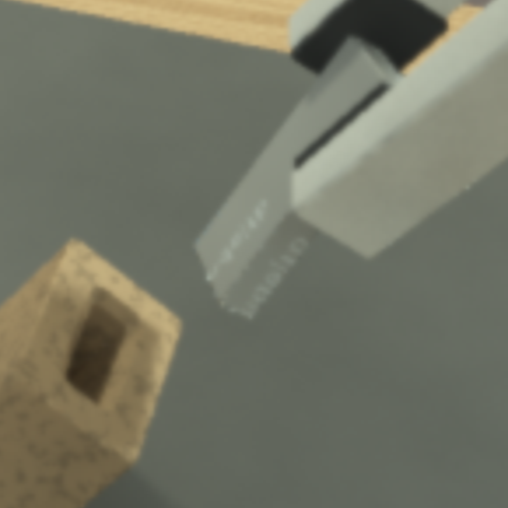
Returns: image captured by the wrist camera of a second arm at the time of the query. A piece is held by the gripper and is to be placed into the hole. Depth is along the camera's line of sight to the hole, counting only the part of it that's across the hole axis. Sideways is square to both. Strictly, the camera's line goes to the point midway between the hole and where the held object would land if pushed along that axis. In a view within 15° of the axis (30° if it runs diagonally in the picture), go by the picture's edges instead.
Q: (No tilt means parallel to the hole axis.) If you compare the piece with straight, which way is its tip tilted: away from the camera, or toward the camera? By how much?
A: Toward the camera, 16 degrees

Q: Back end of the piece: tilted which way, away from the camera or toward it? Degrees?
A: Away from the camera, 16°

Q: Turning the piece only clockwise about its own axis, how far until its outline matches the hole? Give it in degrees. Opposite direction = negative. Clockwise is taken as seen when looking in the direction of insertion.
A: 13

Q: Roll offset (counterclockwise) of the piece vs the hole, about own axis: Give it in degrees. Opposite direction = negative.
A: 13

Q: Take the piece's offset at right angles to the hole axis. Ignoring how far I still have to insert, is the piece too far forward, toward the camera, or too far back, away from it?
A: It's too far back.

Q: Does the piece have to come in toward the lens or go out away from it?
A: in

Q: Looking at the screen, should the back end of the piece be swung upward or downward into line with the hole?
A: downward

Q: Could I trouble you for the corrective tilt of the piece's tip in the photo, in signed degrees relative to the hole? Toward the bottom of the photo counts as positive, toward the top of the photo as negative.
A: -12°

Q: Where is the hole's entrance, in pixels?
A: [103, 346]

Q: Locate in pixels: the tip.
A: [220, 282]

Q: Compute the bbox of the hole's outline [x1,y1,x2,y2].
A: [69, 293, 135, 402]

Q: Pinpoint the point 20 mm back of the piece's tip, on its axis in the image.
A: [299, 178]

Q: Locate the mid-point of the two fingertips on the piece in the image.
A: [328, 132]

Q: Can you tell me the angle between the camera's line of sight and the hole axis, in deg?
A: 54°

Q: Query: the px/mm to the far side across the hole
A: 3.9

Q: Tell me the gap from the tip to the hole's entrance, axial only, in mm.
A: 14 mm

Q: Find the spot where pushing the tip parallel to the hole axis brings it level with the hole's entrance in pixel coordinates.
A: [164, 330]

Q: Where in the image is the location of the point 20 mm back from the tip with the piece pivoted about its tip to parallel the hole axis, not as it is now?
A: [309, 206]

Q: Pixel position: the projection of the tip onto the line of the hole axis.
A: [159, 297]
